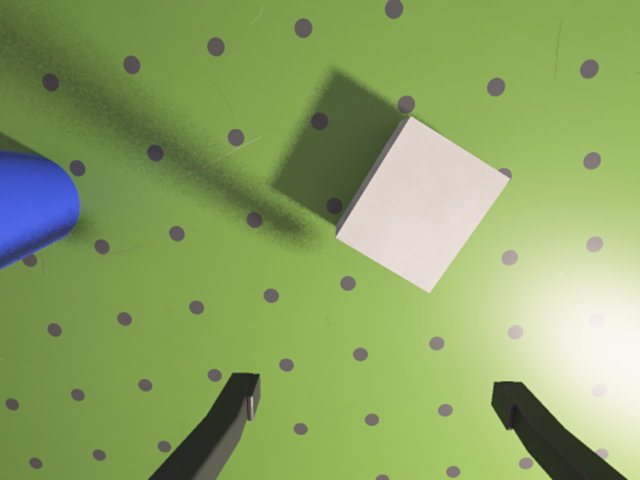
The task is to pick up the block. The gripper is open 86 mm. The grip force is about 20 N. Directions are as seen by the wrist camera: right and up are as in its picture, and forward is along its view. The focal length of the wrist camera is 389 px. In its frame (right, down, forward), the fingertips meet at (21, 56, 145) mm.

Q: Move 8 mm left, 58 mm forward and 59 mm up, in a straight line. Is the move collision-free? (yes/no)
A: no

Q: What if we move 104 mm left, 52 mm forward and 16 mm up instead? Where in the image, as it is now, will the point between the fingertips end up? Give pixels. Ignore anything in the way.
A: (155, 318)

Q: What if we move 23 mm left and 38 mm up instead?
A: (312, 287)

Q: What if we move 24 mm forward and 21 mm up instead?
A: (367, 319)
